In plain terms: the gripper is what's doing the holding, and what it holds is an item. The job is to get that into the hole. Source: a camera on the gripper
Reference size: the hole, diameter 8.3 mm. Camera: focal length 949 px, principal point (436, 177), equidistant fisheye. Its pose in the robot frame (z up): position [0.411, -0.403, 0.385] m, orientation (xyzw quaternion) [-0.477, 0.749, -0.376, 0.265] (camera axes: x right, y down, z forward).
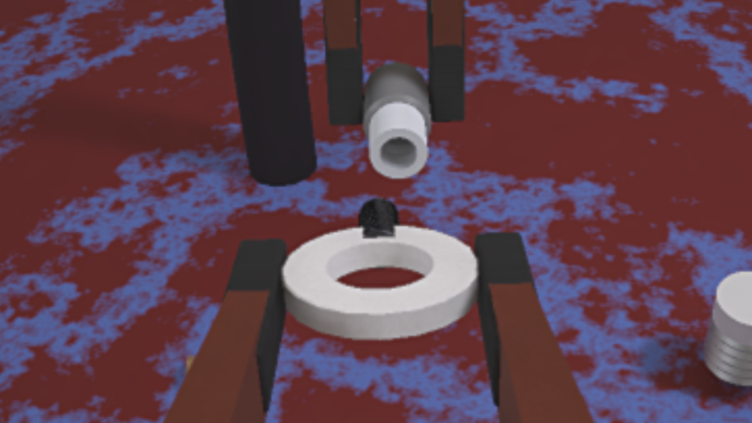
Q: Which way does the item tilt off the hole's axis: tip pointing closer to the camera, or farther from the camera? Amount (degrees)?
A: 11° farther

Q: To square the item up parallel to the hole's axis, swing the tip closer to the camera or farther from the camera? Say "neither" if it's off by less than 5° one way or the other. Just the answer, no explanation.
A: Closer

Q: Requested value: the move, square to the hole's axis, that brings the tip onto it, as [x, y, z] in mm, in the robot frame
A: [-1.7, -4.0, -2.3]

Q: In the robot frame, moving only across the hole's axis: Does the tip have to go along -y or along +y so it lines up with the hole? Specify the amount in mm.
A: 4.0 mm -y

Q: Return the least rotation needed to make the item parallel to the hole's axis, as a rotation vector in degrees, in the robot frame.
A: [-4, -10, -1]

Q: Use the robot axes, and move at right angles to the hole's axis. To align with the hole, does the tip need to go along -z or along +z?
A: -z

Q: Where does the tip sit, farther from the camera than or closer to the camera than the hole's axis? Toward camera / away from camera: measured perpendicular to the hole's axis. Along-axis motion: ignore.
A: Closer
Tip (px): (378, 215)
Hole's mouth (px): (398, 153)
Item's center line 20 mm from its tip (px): (379, 260)
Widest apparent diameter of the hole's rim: 38 px
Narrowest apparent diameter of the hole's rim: 33 px
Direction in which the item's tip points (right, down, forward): [-0.07, -0.35, 0.93]
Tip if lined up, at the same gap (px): (401, 223)
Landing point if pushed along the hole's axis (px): (378, 146)
